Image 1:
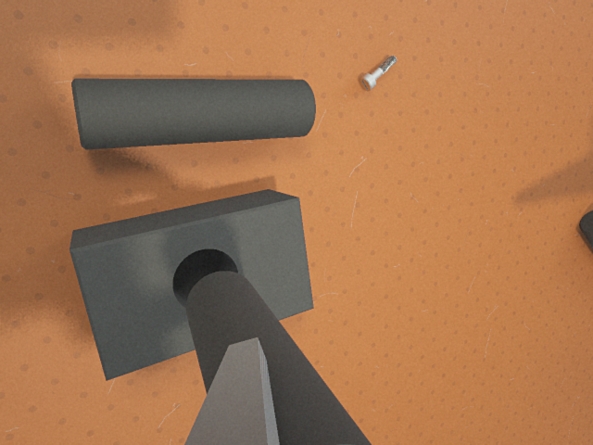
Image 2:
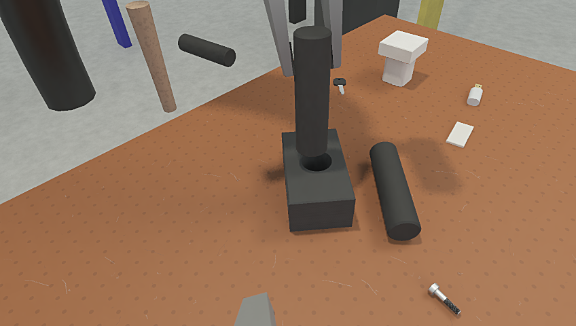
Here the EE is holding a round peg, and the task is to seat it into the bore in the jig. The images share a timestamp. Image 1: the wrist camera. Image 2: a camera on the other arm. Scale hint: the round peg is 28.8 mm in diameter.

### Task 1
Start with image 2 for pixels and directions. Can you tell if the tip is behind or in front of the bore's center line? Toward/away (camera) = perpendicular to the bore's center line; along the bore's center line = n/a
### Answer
In front

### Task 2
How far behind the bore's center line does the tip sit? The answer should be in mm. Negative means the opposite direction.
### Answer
-2

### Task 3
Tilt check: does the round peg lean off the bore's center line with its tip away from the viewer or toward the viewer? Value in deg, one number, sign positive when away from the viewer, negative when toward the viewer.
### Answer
-6

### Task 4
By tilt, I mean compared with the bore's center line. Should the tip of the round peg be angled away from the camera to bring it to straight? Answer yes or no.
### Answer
yes

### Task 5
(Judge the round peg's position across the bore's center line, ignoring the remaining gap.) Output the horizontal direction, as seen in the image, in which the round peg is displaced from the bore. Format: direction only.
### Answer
left

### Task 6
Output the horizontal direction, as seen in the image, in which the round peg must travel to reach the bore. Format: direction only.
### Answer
right
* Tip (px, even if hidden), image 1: (221, 303)
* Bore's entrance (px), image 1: (206, 281)
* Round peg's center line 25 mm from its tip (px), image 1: (234, 329)
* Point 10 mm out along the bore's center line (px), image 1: (212, 288)
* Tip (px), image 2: (311, 148)
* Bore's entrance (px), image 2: (316, 160)
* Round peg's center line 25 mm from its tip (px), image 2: (311, 125)
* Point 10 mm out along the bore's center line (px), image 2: (316, 152)
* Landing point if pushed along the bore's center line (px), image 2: (311, 161)
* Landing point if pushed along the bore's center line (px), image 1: (211, 290)

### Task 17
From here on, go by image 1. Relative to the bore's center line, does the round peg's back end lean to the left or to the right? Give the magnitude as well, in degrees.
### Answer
Left, 6°

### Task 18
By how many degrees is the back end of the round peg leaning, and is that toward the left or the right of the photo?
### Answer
6°, toward the left.
